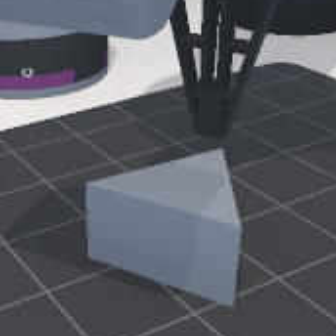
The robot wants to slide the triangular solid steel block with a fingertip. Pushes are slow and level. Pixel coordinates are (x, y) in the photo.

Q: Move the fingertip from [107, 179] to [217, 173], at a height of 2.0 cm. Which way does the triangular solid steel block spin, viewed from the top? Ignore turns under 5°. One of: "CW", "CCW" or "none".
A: CW
